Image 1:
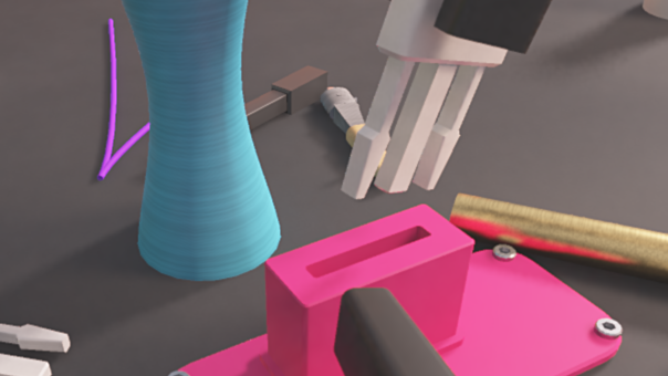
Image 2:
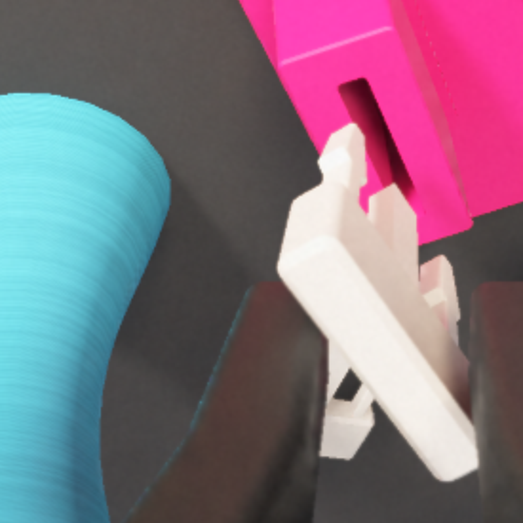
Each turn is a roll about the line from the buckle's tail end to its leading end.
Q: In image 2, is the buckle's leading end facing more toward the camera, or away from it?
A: away

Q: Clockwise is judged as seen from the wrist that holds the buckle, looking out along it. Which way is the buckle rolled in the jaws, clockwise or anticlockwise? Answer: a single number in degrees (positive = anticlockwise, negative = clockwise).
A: 31.9

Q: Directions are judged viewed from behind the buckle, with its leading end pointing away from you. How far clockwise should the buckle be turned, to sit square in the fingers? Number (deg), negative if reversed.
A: 31.9

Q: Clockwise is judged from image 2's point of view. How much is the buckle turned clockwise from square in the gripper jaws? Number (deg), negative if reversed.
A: -31.9

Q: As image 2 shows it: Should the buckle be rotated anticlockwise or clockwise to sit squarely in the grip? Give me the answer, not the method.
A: clockwise
